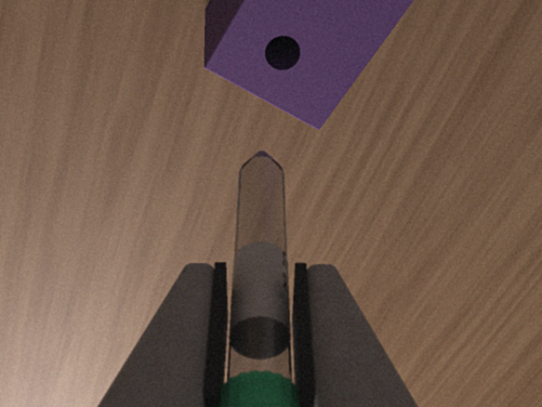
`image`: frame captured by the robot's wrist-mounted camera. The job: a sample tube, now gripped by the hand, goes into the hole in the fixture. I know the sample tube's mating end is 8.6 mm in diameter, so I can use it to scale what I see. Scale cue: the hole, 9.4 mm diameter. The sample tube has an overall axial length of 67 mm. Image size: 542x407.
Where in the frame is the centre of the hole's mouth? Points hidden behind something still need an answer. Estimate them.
(282, 53)
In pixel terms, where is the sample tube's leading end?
(261, 155)
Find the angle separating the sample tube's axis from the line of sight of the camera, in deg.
31 degrees
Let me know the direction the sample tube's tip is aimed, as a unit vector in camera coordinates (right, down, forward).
[-0.02, -0.64, 0.77]
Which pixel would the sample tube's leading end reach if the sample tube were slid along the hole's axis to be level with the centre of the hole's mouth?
(249, 45)
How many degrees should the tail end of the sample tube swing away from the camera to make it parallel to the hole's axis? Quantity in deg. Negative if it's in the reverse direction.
1
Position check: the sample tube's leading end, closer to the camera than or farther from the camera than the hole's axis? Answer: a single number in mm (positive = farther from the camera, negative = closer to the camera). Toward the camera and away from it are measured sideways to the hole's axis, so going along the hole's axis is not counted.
-3.4
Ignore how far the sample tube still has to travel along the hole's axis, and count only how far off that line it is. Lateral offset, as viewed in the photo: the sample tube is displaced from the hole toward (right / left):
Left
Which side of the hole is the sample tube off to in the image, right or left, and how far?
Left, 8.1 mm
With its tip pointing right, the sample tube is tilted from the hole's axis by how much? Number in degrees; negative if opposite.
3
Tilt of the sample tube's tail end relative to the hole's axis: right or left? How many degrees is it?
left, 3 degrees
